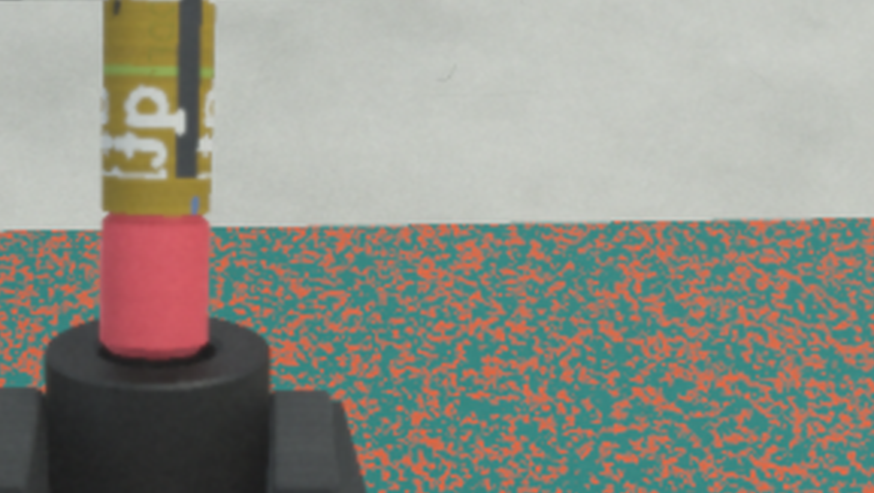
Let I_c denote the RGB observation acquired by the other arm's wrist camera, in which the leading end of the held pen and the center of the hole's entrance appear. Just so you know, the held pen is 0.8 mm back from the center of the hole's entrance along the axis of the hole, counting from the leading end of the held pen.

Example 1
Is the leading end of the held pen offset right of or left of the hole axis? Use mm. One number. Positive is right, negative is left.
-0.4
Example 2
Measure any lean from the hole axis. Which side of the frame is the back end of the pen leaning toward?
Right
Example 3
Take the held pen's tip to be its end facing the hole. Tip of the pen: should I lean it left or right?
Right.
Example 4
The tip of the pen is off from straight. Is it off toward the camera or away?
toward
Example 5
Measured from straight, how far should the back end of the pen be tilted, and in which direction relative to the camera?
9°, toward the camera
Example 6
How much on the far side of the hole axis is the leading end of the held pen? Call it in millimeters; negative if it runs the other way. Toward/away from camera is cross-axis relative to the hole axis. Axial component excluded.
-3.6
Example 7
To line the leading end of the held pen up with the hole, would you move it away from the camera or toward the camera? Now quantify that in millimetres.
3.6 mm away
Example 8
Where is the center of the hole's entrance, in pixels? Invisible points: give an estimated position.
(157, 346)
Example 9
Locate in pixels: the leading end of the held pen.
(153, 350)
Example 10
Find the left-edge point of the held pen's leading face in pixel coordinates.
(110, 349)
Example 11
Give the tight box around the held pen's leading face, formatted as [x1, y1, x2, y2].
[110, 343, 195, 357]
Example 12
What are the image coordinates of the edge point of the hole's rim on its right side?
(216, 345)
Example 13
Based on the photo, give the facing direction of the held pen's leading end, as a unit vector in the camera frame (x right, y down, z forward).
[-0.03, 0.97, 0.22]
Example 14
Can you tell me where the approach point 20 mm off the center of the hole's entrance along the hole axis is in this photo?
(154, 137)
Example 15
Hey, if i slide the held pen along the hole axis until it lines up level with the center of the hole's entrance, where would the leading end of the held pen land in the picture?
(153, 358)
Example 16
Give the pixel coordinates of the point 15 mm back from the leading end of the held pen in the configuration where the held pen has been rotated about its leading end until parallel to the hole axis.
(150, 191)
